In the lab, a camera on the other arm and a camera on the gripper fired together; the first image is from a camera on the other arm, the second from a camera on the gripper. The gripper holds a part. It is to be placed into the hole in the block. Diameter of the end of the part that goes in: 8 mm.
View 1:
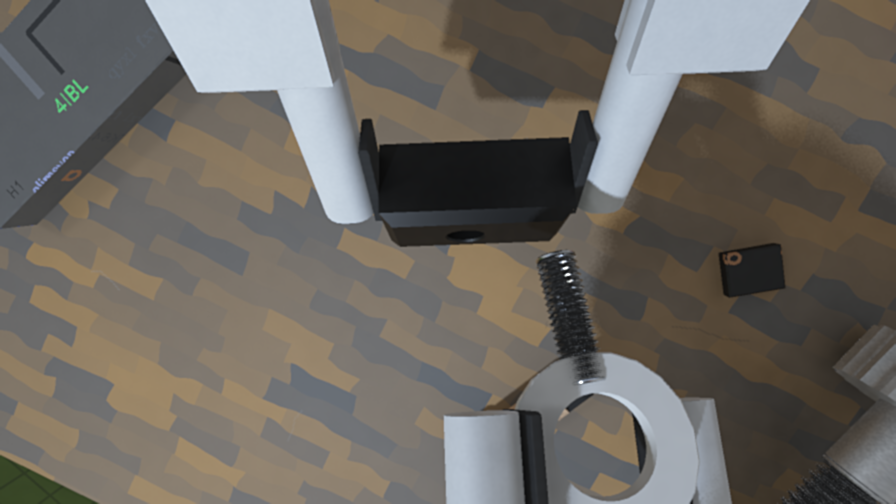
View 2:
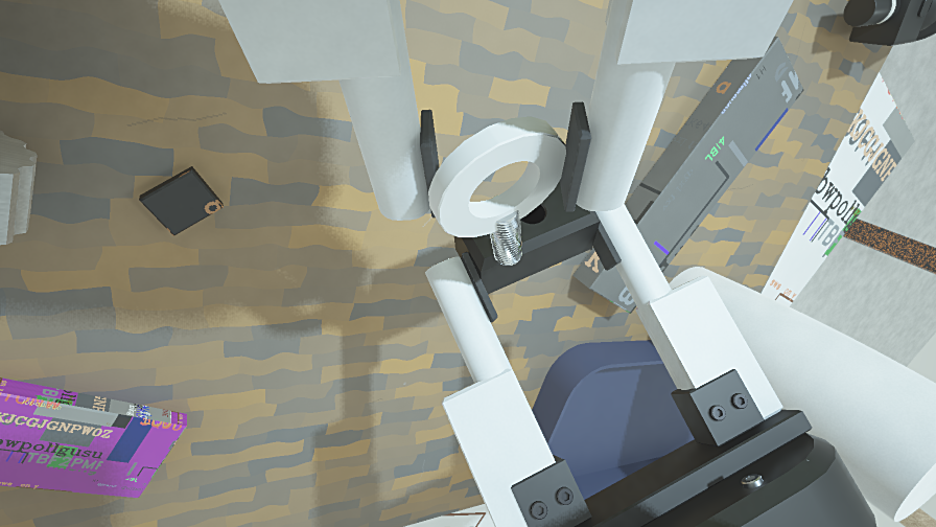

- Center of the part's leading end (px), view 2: [508, 253]
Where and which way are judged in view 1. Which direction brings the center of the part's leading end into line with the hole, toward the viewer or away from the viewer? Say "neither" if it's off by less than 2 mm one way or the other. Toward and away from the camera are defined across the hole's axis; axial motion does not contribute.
Away
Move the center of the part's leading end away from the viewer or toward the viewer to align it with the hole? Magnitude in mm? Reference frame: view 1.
Away, 13.3 mm
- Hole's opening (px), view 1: [465, 236]
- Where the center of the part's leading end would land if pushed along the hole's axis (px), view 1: [550, 211]
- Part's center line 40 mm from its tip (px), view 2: [497, 167]
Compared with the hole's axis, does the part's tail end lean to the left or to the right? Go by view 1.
Right
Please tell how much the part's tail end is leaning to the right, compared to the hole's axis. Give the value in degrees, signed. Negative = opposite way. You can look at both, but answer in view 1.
+8
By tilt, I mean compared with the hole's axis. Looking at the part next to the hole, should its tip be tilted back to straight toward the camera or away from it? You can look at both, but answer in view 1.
Its tip should be tilted back toward the camera.
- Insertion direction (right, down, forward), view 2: [0.04, 0.52, 0.85]
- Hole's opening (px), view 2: [531, 212]
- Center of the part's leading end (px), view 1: [554, 256]
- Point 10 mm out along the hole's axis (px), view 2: [534, 191]
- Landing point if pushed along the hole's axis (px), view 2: [507, 270]
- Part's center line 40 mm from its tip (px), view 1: [609, 479]
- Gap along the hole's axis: 9.3 mm
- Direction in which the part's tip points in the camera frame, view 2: [0.13, 0.42, 0.90]
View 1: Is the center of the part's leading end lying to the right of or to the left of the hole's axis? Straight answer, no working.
Right
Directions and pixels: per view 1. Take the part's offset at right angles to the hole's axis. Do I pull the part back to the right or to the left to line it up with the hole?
left
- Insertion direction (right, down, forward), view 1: [-0.04, -0.97, 0.26]
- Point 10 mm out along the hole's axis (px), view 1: [467, 278]
